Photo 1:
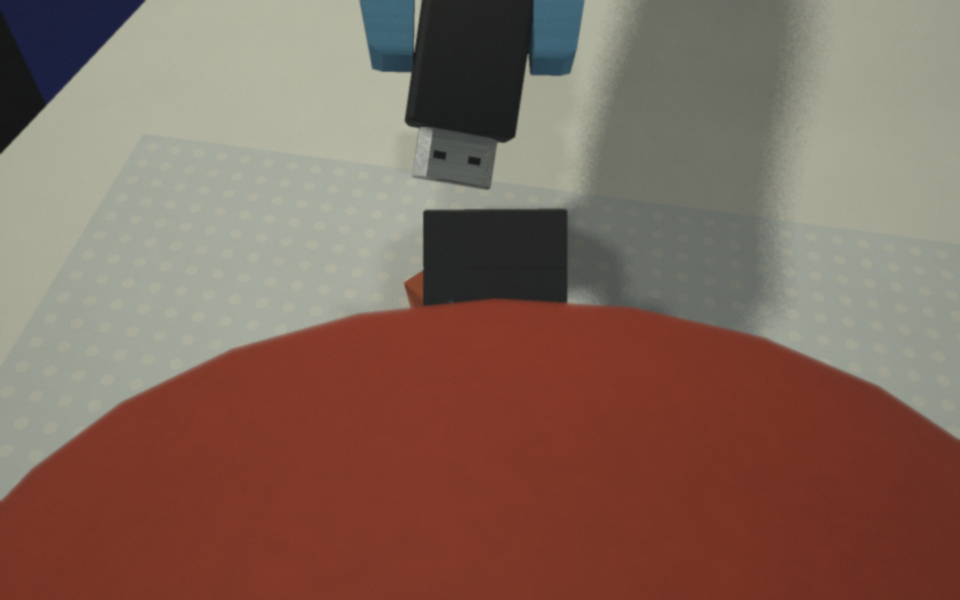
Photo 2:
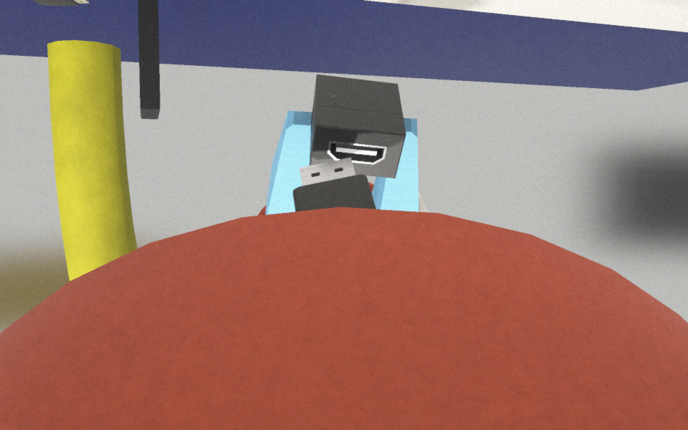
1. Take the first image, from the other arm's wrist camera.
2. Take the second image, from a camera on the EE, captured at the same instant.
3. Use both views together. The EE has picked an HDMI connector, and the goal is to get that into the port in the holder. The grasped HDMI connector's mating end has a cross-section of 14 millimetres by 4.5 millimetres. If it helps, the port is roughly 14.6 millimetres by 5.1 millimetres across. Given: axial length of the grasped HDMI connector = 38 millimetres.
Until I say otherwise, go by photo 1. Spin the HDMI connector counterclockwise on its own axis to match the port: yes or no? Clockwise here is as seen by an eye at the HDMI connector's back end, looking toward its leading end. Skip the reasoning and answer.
no
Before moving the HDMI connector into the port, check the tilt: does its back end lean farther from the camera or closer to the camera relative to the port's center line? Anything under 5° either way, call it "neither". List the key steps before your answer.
Leading end at [451, 183]
30 mm back along its center line: [476, 13]
If it were straight, that would be at [451, 13]
The difference has a component of 2.6 px closer to the camera
At about 1.92 px/mm, that's 2.6 / 1.92 = 1.4 mm
Its back end leans asin(1.4 / 30) = 3° that way, so its leading end points farther from the camera
So: neither
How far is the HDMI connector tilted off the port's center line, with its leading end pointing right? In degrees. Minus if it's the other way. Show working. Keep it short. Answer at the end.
Leading end at [451, 183]
30 mm back along its center line: [476, 13]
If it were straight, that would be at [451, 13]
The difference has a component of 24.8 px right
At about 5.67 px/mm, that's 24.8 / 5.67 = 4.4 mm
Its back end leans asin(4.4 / 30) = 8° that way, so its leading end points left
So: -8
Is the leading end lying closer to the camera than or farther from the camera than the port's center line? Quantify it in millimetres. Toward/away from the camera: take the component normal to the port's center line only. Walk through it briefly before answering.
Photo 1: leading end at [451, 183], port at [497, 213]
Photo 2: leading end at [326, 168], port at [356, 153]
Let g be the gap along the axis, d the offset away from photo 1's camera, and s the offset to the right in photo 1
s ≈ -8.2 mm
In photo 1 it looks 5.3 mm out along the axis: 1.0 g - 0.1 d = 5.3
In photo 2 it looks 3.6 mm out along the axis: 0.58 g - 0.81 d + 0.08 s = 3.6
Solving: g = 5.1 mm, d = -1.6 mm
So: closer, 1.6 mm
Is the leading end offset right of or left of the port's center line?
left
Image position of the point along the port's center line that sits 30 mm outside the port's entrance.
[498, 45]
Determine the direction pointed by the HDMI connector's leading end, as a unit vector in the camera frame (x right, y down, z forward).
[-0.15, 0.99, 0.05]
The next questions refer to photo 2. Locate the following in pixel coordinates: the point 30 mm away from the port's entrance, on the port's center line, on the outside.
[360, 227]
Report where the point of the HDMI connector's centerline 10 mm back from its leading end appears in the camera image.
[331, 193]
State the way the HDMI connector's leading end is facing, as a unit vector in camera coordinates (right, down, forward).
[-0.16, -0.69, 0.70]
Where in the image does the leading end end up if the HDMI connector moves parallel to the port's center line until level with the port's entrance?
[326, 157]
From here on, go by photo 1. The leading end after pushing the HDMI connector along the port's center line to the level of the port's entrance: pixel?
[451, 212]
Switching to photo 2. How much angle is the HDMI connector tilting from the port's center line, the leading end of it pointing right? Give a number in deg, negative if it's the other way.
-8
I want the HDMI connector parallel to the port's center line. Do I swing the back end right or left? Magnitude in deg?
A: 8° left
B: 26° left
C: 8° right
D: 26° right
A
